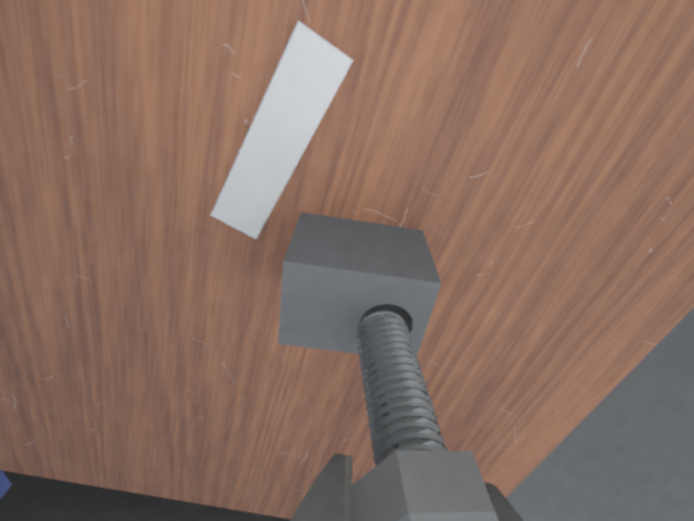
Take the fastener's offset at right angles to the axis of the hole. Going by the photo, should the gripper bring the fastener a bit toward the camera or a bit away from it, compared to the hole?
A bit toward the camera, 1 mm.
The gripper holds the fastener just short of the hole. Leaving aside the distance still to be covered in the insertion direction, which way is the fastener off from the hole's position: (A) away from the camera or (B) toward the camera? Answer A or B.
A
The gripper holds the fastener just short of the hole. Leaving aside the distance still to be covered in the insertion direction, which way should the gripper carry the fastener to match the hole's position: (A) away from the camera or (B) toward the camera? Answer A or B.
B
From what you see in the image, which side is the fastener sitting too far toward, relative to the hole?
The left
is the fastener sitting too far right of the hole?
no
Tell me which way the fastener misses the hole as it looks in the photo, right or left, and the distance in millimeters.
Left, 2 millimeters
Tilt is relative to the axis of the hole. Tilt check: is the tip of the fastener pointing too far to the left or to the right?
left
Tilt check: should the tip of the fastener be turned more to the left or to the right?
right
